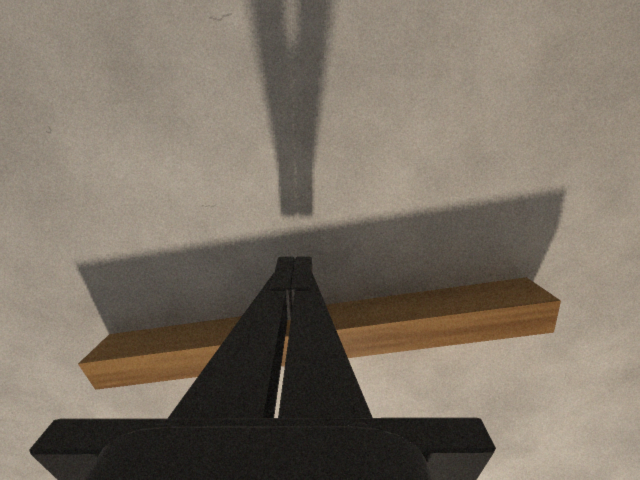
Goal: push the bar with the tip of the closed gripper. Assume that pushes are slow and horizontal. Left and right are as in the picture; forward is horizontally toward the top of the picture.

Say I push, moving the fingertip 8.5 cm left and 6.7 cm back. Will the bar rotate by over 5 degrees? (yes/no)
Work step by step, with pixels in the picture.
The push goes from (295, 271) to (139, 382).
In the picture, it goes mostly left.
The center of mass is at (310, 333). Projected to the push's height, it's at (310, 338).
The push's line passes above the center of mass.
Pushing left, above the center of mass, turns it counterclockwise.
Answer: yes

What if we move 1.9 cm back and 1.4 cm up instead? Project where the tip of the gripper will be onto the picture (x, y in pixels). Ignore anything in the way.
(294, 327)

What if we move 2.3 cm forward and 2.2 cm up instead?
(287, 239)

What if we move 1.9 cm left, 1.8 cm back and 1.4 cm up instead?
(249, 325)

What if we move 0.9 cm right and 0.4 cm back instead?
(316, 279)

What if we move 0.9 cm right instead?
(316, 271)
